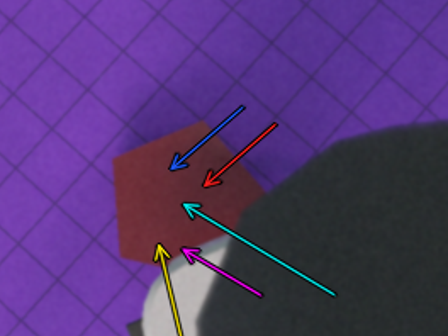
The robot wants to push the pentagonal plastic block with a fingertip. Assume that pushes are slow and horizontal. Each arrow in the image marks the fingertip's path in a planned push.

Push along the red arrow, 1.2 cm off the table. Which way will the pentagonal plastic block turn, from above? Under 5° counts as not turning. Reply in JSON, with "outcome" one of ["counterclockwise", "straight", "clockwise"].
{"outcome": "straight"}
